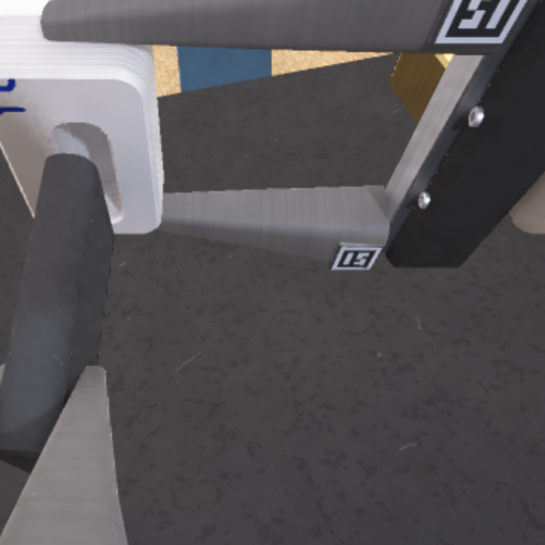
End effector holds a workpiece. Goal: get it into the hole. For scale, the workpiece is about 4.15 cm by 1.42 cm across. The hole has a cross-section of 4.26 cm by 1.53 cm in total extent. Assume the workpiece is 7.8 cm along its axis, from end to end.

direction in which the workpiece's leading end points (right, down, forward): [0.08, -0.95, 0.31]
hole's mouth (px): (91, 179)

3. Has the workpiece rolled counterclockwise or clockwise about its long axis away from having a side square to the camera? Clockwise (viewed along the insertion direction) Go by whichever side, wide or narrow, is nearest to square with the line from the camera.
counterclockwise
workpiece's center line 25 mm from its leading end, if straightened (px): (75, 276)
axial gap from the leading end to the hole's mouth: 12 mm

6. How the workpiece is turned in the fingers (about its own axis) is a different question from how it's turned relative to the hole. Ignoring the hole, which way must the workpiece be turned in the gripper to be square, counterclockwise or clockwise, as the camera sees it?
It must be turned clockwise in the gripper.

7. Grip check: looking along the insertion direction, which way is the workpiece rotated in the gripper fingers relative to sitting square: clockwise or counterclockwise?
Counterclockwise

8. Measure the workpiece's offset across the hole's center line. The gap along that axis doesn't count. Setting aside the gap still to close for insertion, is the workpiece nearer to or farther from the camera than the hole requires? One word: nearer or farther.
nearer

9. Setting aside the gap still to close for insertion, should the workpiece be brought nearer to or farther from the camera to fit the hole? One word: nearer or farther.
farther

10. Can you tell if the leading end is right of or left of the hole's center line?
left

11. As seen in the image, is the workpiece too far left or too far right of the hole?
Too far left
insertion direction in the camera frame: [0.02, -0.94, 0.34]

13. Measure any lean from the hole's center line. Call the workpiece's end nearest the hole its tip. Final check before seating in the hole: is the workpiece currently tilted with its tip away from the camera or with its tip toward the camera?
It is tilted with its tip 2° toward the camera.
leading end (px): (83, 202)

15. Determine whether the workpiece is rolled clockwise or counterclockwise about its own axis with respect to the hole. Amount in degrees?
0°

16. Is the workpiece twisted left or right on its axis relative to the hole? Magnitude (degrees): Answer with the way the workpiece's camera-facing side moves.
0°
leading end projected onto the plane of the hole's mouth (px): (87, 168)
